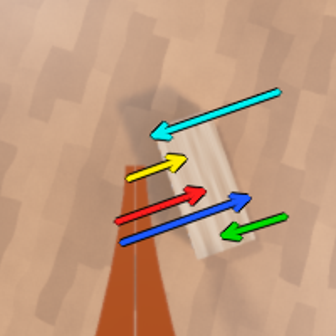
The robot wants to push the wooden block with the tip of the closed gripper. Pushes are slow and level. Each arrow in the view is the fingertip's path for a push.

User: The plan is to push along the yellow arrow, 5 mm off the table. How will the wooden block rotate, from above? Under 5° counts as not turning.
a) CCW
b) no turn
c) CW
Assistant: c
